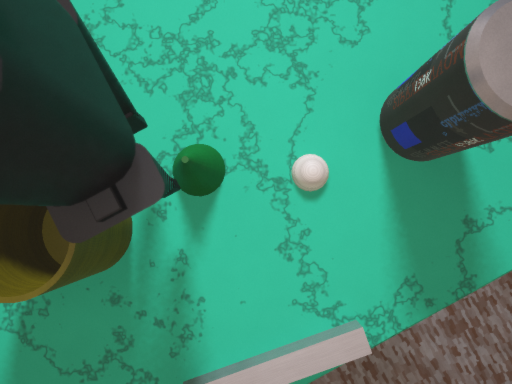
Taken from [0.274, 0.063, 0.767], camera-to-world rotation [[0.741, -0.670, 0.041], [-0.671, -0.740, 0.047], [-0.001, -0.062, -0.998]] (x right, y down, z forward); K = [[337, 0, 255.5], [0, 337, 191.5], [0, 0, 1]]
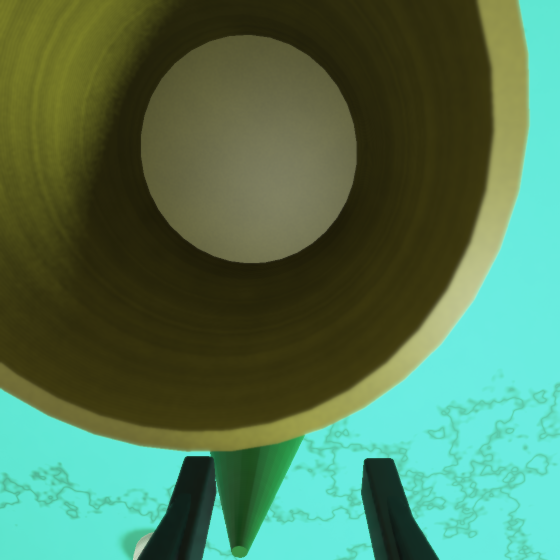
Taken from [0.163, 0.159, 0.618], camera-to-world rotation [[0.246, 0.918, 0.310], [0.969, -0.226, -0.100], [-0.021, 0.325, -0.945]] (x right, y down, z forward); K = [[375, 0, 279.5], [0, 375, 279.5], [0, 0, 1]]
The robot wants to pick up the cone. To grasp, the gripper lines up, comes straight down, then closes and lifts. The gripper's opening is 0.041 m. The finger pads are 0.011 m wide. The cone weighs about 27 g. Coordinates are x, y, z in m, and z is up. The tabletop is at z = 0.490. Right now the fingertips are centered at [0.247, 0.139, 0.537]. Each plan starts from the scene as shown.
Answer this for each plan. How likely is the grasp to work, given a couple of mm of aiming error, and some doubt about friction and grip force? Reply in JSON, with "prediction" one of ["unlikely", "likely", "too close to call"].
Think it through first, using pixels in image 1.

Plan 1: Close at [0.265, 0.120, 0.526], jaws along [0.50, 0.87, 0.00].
Open fingertips: [188, 134] and [200, 189]
Their height above the table: 0.036 m
Way in: clear.
The fingers overlap it by 0.018 m from their tips.
Width at the pads: 0.016 m
Once gripped, the pads press on it about 20° from head-on.
Weight: about 27 g
Center of mass: [195, 167], 0.002 m horizontally from the middle of where it's gripped
The pads can hold that.
Answer: {"prediction": "likely"}

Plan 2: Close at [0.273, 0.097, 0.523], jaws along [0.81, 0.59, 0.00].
Open fingertips: [217, 205] and [229, 150]
Their height above the table: 0.033 m
Way in: clear.
Between the pads: nothing. They close 0.010 m to the side of it.
Answer: {"prediction": "unlikely"}

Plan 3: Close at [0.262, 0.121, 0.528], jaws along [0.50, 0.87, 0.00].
Open fingertips: [184, 136] and [195, 192]
Their height above the table: 0.038 m
Way in: clear.
The fingers overlap it by 0.016 m from their tips.
Width at the pads: 0.015 m
Once gripped, the pads press on it about 20° from head-on.
Weight: about 27 g
Center of mass: [195, 167], 0.000 m horizontally from the middle of where it's gripped
The pads can hold that.
Answer: {"prediction": "likely"}

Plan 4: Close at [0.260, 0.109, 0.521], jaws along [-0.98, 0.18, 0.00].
Open fingertips: [175, 193] and [223, 164]
Their height above the table: 0.031 m
Way in: clear.
The fingers overlap it by 0.009 m from their tips.
They meet a corner or a slope.
That's too steep for friction to hold.
Answer: {"prediction": "unlikely"}

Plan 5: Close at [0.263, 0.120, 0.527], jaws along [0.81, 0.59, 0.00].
Open fingertips: [185, 191] and [198, 135]
Their height above the table: 0.037 m
Way in: clear.
The fingers overlap it by 0.018 m from their tips.
Width at the pads: 0.016 m
Once gripped, the pads press on it about 20° from head-on.
Weight: about 27 g
Center of mass: [195, 167], 0.001 m horizontally from the middle of where it's gripped
The pads can hold that.
Answer: {"prediction": "likely"}
